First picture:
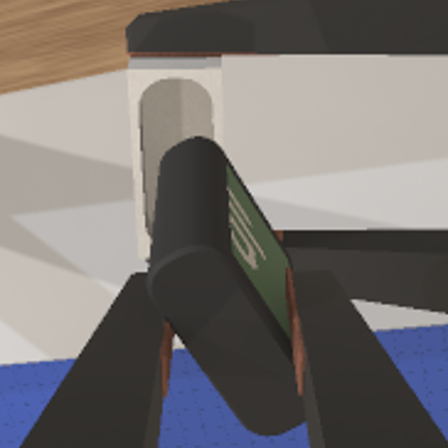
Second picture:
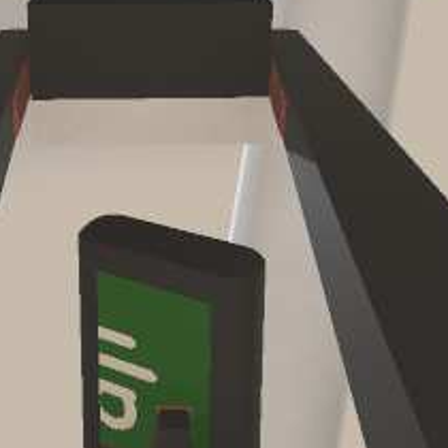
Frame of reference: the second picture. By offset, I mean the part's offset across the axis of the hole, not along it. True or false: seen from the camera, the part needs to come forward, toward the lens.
False

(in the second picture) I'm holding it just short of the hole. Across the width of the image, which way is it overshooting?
To the right.
